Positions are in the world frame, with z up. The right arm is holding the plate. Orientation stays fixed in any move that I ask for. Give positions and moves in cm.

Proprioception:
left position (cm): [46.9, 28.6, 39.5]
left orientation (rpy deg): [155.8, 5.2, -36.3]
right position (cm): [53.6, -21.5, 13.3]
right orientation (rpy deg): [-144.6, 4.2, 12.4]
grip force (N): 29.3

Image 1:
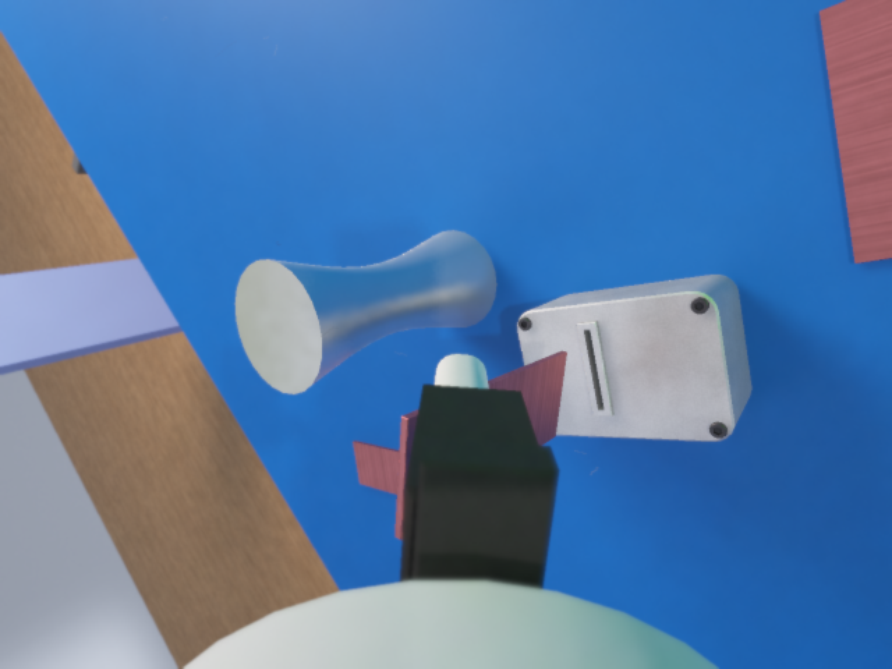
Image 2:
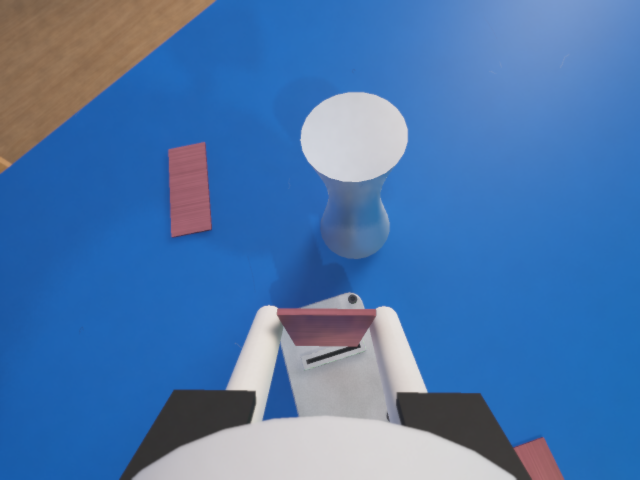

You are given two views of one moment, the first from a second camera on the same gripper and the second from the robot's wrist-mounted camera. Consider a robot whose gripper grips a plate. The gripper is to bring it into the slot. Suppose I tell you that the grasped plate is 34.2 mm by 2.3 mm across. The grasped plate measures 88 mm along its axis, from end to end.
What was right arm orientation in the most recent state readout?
[-144.6, 4.2, 12.4]
